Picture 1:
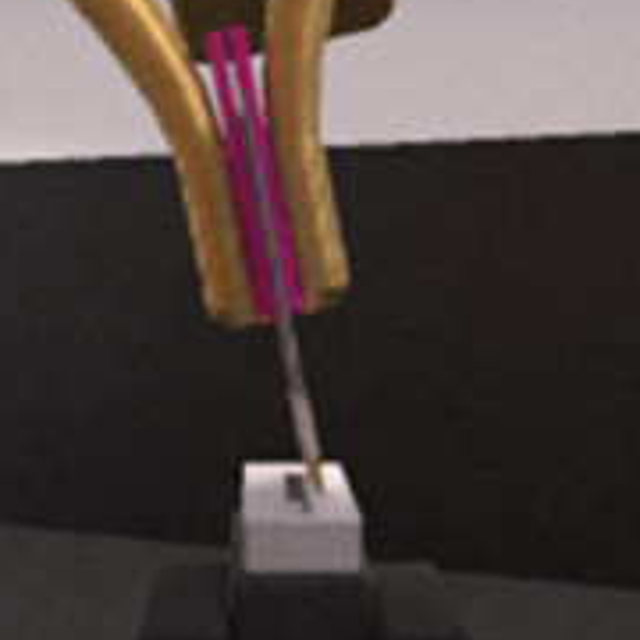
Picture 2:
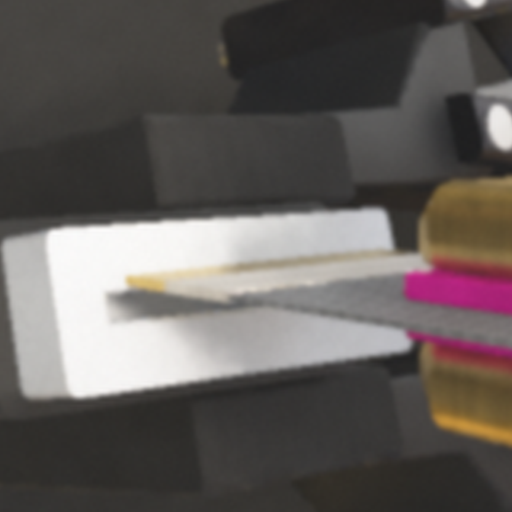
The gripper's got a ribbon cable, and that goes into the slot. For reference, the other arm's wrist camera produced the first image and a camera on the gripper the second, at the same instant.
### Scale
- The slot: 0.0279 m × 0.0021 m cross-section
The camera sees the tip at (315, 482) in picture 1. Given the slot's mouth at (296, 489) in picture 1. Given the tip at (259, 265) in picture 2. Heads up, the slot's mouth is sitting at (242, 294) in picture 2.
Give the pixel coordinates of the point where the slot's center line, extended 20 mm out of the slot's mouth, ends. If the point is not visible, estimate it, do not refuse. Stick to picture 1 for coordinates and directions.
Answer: (297, 310)

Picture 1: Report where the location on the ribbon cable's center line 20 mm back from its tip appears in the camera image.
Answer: (279, 305)

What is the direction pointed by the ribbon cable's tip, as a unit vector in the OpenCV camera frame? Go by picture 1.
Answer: [0.20, 0.97, 0.15]

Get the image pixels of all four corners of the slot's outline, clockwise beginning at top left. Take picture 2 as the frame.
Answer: (106, 293), (358, 269), (363, 295), (110, 323)

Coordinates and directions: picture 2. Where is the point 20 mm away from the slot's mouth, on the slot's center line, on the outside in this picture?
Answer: (487, 268)

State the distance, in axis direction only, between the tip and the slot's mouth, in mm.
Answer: 1.0

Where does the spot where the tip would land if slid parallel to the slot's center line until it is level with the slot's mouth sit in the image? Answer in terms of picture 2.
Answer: (248, 267)

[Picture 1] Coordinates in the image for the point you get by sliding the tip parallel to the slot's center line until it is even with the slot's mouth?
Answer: (315, 491)

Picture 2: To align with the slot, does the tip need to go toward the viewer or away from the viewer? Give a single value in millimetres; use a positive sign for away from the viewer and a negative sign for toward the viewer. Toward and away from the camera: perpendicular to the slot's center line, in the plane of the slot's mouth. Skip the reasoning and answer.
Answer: -1.2

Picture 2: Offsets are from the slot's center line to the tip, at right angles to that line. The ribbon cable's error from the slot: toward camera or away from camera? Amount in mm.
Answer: Away from camera, 1.2 mm.

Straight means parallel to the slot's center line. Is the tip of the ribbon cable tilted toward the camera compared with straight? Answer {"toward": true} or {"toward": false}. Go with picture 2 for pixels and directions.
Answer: {"toward": false}

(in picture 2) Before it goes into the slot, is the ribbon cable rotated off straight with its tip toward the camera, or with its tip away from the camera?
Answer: It's rotated with its tip away from the camera.

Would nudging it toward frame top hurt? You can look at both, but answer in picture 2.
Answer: Yes

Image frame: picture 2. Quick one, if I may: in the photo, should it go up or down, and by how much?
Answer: Down, 2.0 mm

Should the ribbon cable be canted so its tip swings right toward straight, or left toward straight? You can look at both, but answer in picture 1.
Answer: Left

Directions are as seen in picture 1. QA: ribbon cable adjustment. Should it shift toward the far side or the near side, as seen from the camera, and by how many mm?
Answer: Far side, 1.1 mm

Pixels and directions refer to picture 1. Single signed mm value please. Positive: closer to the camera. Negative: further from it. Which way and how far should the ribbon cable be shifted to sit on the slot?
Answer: -1.1
